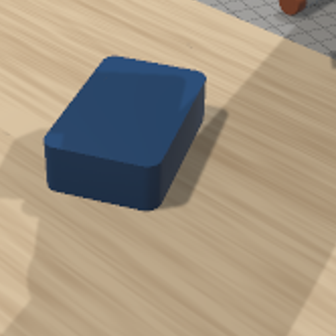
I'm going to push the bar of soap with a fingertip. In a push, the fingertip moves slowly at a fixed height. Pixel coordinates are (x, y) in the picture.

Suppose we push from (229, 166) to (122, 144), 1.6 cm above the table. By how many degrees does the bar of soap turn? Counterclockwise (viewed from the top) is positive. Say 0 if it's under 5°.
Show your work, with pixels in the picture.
In the picture, it goes mostly left.
The center of mass is at (129, 127).
The push's line passes below the center of mass.
Pushing left, below the center of mass, turns it clockwise.
Answer: -27
